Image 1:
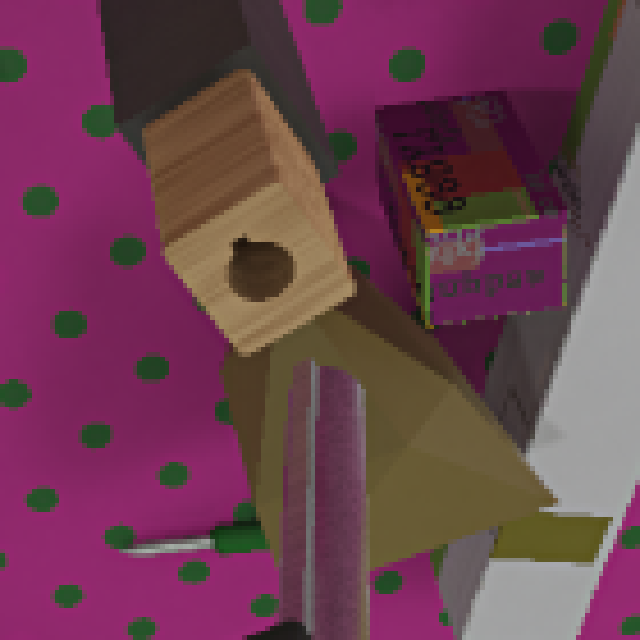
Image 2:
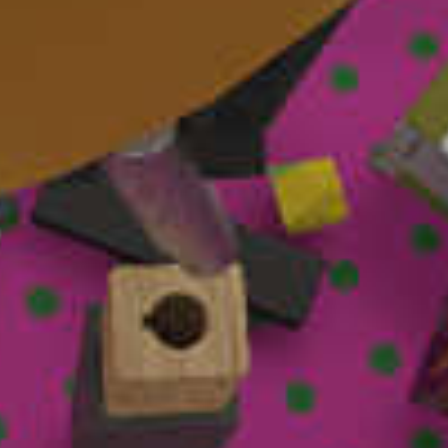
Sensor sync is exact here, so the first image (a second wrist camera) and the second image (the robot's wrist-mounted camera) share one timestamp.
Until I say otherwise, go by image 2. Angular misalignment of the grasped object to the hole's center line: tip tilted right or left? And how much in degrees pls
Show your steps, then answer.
Tip at [205, 248]
50 mm back along its center line: [165, 169]
If it were straight, that would be at [251, 127]
The difference has a component of 84.1 px left
At about 9.17 px/mm, that's 84.1 / 9.17 = 9.2 mm
Its tail end leans asin(9.2 / 50) = 11° that way, so its tip points right
Final answer: 11° right
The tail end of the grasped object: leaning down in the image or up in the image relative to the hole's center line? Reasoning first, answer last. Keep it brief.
Tip at [205, 248]
50 mm back along its center line: [165, 169]
If it were straight, that would be at [251, 127]
The difference has a component of 43.9 px down in the image
At about 8.69 px/mm, that's 43.9 / 8.69 = 5.1 mm
Its tail end leans asin(5.1 / 50) = 6° that way, so its tip points up in the image
Final answer: down
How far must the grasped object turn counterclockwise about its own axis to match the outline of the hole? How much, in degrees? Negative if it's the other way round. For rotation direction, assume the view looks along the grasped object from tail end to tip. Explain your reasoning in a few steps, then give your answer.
Across its tip, its midline runs from [168, 249] to [241, 247]
Matched to the hole, that would run from [168, 251] to [241, 245]
So it's rolled about 2° clockwise
Final answer: 2
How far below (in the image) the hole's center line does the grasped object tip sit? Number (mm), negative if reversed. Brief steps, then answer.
Tip at [205, 248], hole at [179, 320]
Gap along the axis ≈ 28.5 mm
Pushed straight in, it lands at [186, 298]
Its miss has a component of 22.9 px up in the image
Scale that way ≈ 6.41 px/mm
Offset = 22.9 / 6.41 = 3.6 mm
Final answer: -3.6
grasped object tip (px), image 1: [326, 399]
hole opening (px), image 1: [260, 271]
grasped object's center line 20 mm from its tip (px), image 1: [324, 495]
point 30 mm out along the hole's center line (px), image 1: [296, 415]
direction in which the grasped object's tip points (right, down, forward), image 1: [0.05, -0.50, 0.86]
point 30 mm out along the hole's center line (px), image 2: [199, 270]
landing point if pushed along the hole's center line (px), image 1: [288, 264]
